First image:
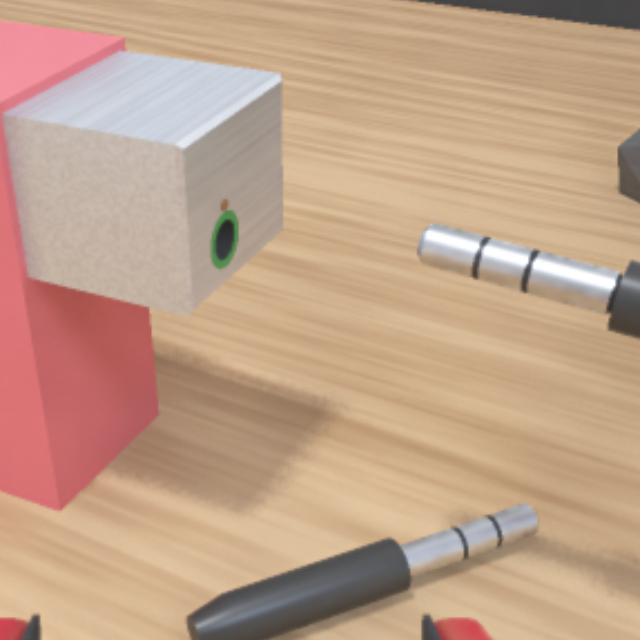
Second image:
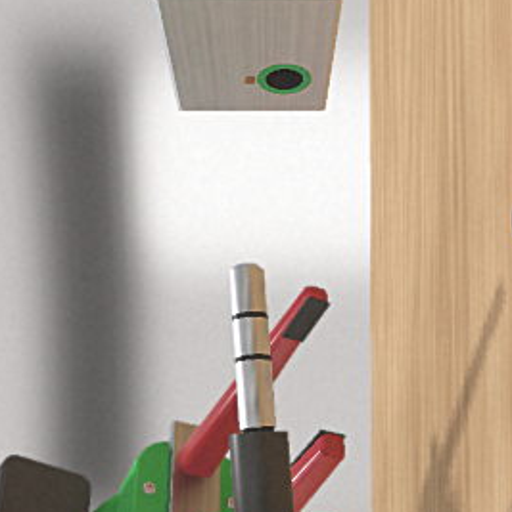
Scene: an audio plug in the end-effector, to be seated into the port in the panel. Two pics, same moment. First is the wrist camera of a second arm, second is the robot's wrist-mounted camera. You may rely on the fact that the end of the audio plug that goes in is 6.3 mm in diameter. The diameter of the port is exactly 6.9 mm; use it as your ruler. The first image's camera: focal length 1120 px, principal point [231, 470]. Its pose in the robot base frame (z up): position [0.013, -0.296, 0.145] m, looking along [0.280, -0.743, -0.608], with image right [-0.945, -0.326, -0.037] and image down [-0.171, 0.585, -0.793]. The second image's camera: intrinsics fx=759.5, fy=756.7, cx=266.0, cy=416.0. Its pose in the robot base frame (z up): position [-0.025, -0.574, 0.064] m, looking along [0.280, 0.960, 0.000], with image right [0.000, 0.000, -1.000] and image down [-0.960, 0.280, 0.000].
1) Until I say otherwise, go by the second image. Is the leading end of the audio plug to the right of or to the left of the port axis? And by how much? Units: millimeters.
left, 6.9 mm
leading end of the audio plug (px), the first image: [422, 242]
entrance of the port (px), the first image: [224, 239]
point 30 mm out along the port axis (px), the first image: [390, 274]
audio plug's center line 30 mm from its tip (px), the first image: [619, 295]
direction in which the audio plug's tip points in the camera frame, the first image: [-0.88, -0.33, 0.35]
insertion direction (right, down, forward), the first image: [-0.88, -0.27, 0.40]
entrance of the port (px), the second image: [284, 79]
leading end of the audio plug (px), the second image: [246, 266]
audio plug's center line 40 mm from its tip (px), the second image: [262, 491]
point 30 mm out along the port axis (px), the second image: [284, 238]
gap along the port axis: 35.1 mm
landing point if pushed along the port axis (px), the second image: [246, 80]
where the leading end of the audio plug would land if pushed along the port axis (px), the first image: [221, 202]
